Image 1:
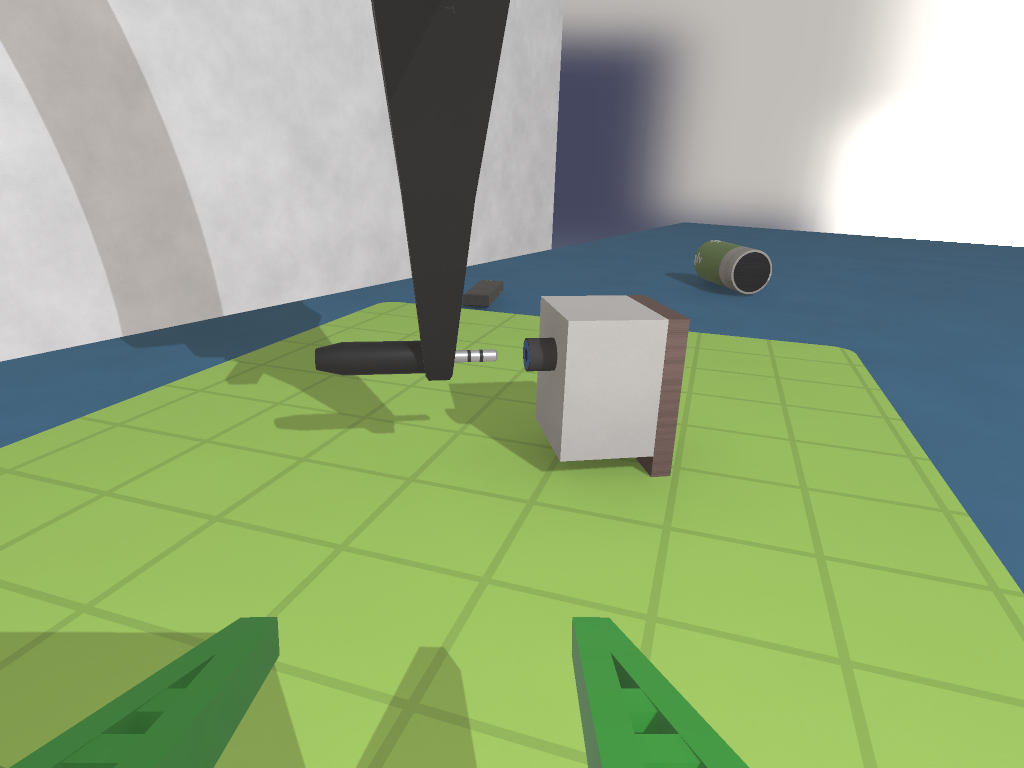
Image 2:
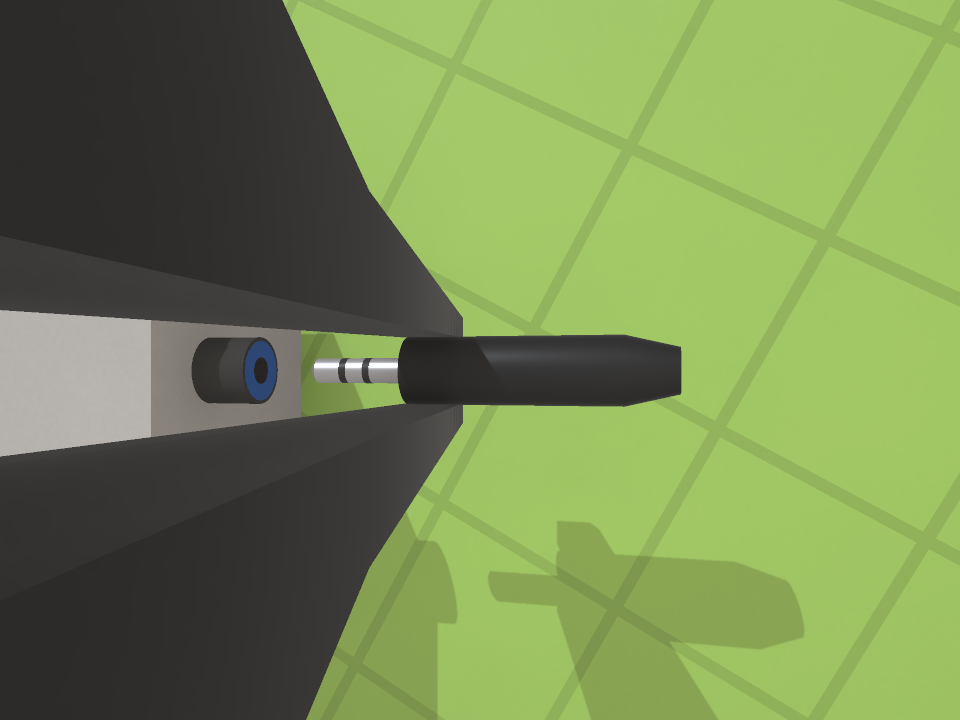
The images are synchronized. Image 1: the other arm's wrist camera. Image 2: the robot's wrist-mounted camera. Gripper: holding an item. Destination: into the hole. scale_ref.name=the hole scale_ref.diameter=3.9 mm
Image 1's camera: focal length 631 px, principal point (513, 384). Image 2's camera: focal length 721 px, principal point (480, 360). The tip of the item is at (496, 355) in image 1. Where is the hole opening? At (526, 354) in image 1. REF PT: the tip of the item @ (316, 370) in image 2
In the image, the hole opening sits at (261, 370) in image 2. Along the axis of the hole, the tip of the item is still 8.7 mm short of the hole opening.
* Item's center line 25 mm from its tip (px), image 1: (409, 357)
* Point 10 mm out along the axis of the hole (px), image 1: (492, 355)
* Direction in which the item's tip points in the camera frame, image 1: [0.98, -0.03, 0.19]
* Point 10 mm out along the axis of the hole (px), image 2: (324, 370)
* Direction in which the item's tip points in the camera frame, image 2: [-0.97, 0.00, 0.23]
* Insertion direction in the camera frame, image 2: [-0.97, 0.00, 0.23]
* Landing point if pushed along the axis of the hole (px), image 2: (260, 370)
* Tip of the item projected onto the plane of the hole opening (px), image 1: (526, 354)
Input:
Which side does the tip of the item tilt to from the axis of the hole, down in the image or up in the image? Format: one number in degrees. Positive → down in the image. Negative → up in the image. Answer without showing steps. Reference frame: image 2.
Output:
0
